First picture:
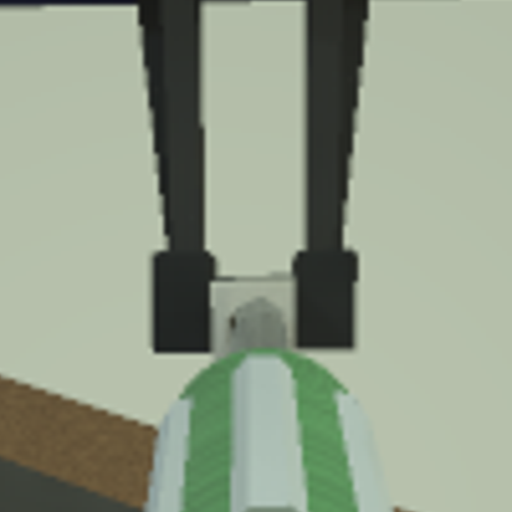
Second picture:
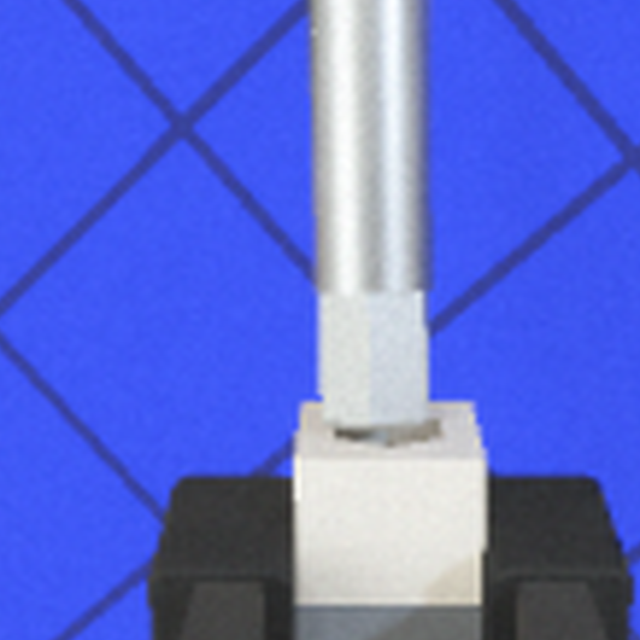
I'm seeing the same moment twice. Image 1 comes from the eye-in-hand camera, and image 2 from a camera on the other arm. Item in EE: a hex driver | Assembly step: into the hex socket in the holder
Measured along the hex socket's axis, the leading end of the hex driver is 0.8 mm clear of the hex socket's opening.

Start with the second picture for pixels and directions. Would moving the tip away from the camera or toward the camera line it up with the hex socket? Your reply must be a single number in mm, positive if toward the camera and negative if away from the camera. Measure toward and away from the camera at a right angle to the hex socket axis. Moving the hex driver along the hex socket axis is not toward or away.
-1.7
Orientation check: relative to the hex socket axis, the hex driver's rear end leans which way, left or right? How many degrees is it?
Left, 1°
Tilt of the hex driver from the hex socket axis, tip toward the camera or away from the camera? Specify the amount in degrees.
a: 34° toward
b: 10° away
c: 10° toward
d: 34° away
c
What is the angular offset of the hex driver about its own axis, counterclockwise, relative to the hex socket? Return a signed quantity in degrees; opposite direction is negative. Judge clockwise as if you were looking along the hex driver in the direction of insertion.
-6
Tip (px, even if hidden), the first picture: [258, 321]
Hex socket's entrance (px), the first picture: [253, 331]
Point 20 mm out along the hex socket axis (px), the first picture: [251, 345]
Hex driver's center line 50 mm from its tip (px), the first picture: [263, 429]
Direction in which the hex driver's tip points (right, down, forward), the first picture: [0.02, -0.44, 0.90]
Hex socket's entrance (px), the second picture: [388, 429]
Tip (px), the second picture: [376, 425]
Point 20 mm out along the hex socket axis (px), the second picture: [390, 162]
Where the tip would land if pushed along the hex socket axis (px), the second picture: [376, 435]
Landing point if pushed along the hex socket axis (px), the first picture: [258, 321]
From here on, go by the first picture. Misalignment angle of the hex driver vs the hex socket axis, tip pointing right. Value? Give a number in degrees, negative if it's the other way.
-1
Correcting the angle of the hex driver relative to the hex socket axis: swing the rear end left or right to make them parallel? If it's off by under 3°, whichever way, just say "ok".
ok
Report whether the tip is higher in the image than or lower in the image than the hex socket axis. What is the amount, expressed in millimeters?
Higher, 1.7 mm
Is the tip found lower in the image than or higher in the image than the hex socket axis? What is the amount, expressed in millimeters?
Higher, 1.7 mm
